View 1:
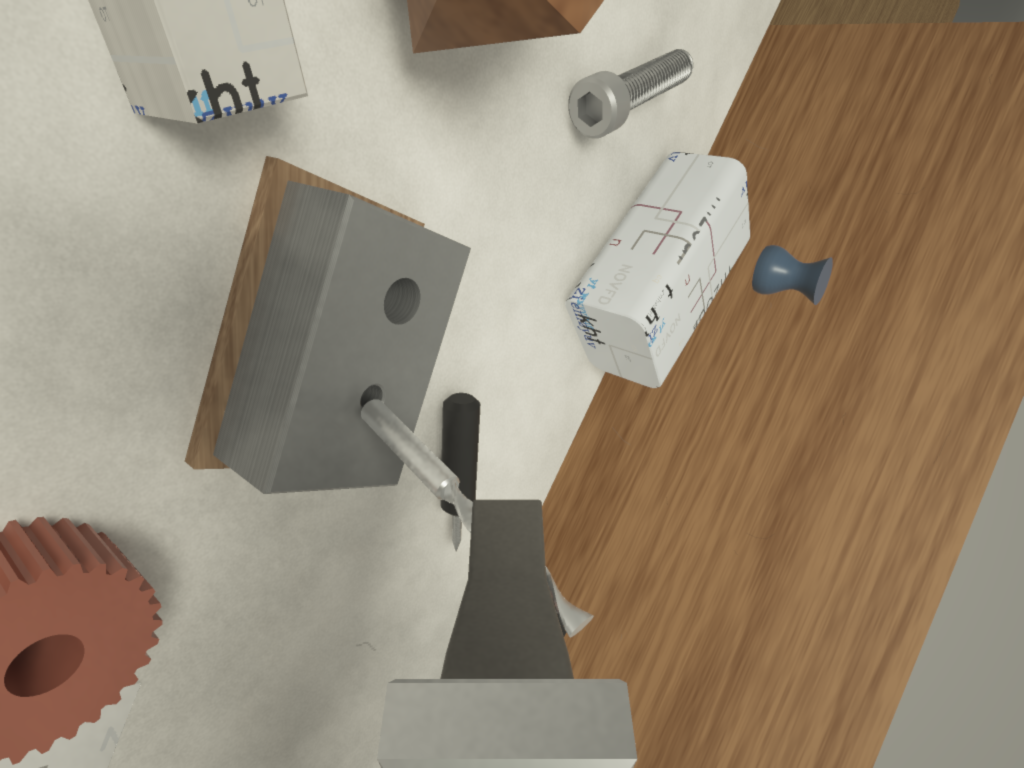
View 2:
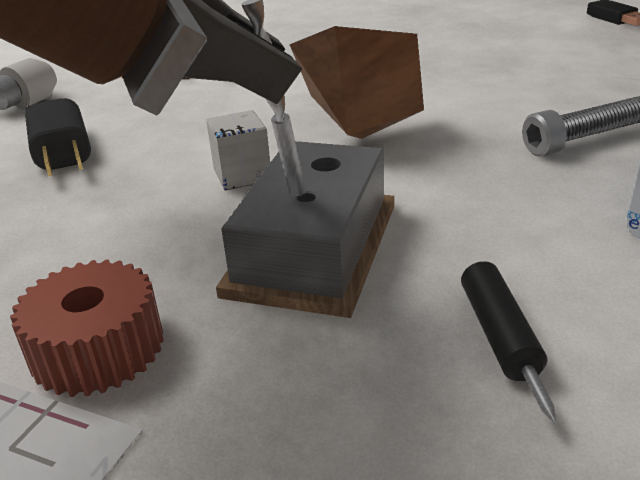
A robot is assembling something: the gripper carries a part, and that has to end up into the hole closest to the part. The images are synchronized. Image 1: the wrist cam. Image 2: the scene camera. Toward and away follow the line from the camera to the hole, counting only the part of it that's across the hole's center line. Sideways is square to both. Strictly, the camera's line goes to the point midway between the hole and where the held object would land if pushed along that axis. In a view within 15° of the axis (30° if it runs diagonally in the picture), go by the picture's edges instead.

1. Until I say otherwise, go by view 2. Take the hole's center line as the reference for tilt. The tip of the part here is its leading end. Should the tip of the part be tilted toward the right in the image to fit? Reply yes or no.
no

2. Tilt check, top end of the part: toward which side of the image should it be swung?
Right

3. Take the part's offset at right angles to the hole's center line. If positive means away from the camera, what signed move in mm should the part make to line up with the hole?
+1 mm

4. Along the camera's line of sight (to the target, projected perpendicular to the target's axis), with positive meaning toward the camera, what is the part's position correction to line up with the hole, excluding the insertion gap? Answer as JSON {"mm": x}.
{"mm": -1}

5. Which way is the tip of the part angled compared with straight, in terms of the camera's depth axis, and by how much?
Away from the camera, 11°

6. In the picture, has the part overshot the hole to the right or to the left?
It has overshot to the left.

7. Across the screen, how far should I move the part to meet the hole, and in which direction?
3 mm to the right

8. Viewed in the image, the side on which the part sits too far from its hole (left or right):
Left
